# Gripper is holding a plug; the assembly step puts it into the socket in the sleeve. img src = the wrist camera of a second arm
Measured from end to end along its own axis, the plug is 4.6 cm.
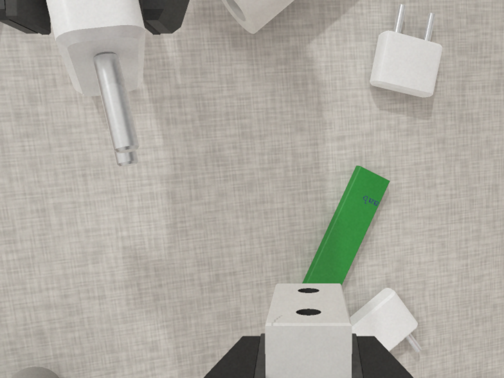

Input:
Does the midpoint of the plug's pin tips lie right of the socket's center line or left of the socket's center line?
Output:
left

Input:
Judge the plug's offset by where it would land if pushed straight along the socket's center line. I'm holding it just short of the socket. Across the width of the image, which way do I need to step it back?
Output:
To the right.

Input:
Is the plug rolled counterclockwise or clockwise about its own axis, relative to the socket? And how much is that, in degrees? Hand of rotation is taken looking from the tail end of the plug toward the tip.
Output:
counterclockwise, 18 degrees

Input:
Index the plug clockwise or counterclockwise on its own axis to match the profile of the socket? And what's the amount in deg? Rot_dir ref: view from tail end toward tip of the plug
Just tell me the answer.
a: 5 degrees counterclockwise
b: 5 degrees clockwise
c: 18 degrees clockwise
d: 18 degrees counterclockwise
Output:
c

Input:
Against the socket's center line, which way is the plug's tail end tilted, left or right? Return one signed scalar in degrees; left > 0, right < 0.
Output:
11

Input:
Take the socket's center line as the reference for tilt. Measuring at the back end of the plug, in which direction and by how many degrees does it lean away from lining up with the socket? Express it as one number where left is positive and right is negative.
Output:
+11°

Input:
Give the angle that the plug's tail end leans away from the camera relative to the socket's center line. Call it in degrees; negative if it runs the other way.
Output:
6

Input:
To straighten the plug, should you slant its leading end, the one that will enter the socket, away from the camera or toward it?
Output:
away

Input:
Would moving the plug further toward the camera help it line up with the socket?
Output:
No

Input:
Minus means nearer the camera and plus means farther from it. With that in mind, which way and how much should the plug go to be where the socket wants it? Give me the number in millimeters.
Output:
+8.1 mm
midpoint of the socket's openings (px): (308, 300)
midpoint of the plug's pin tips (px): (127, 158)

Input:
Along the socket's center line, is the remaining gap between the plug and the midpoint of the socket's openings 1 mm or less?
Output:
no
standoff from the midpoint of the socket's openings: 31.0 mm
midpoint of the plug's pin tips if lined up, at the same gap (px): (308, 159)
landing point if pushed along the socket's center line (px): (134, 317)
